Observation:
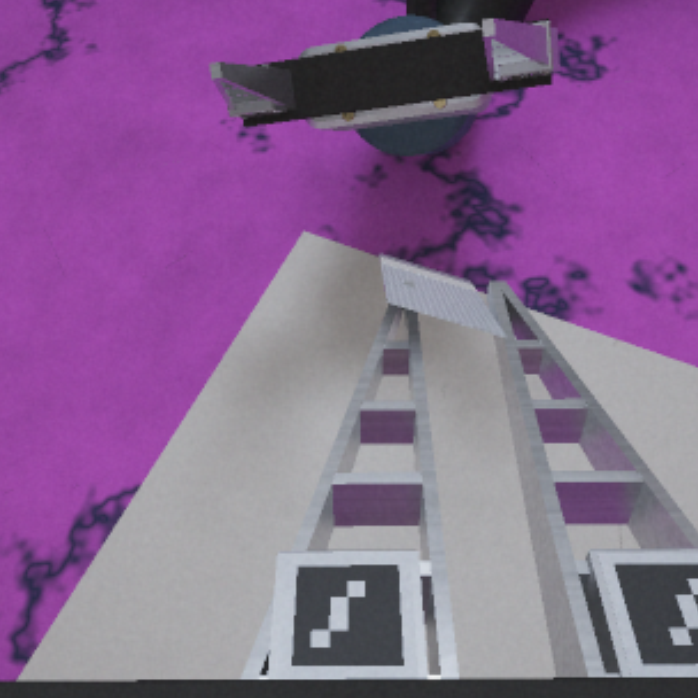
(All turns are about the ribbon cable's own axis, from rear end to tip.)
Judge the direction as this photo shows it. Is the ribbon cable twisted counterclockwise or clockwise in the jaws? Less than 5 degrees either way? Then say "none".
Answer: Clockwise
